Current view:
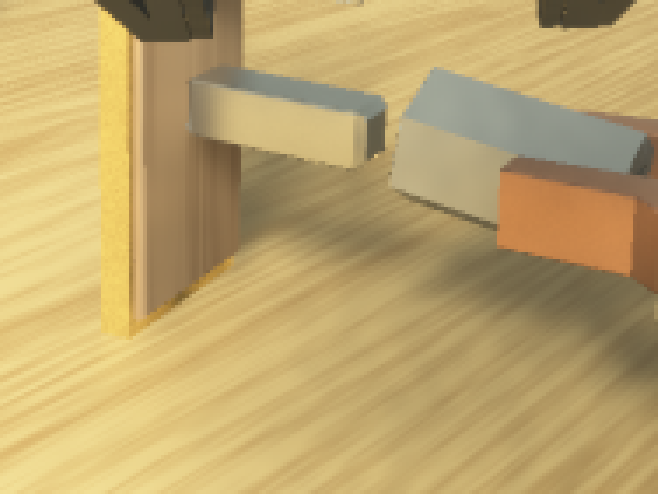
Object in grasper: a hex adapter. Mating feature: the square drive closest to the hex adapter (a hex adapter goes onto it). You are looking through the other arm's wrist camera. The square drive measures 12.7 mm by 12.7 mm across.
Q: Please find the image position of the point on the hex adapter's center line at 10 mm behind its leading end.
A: (465, 149)

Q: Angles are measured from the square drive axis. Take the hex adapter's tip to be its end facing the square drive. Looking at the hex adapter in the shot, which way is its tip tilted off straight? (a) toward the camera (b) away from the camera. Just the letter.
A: a

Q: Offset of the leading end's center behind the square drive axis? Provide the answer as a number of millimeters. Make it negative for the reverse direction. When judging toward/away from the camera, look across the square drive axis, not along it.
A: 2.6

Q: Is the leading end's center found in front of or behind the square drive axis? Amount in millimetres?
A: 2.6 mm behind

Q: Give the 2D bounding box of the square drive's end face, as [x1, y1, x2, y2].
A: [363, 102, 388, 167]

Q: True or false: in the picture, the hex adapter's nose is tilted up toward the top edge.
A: True

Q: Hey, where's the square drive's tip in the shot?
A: (376, 134)

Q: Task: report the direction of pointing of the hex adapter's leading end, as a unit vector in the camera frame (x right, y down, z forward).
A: [-0.89, -0.27, 0.36]

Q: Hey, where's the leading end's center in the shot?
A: (420, 133)

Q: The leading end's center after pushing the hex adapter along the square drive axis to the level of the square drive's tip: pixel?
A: (383, 126)

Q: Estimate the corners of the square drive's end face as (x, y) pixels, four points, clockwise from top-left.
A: (366, 117), (388, 102), (386, 150), (363, 167)
